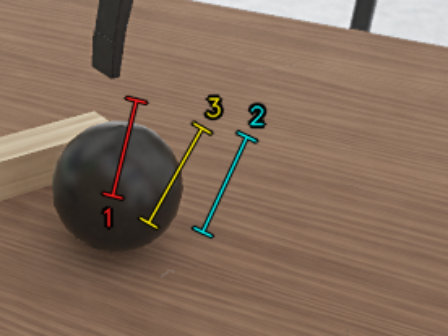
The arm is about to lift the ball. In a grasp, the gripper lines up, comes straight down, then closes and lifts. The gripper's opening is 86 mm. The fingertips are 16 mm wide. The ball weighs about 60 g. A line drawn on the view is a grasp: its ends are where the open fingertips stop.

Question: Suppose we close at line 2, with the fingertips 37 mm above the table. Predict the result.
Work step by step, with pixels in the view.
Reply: Open fingertips: [202, 232] and [246, 136]
Way in: clear.
Between the pads: nothing. They close 10 mm to the side of it.
Answer: The fingers miss it, and close on air.
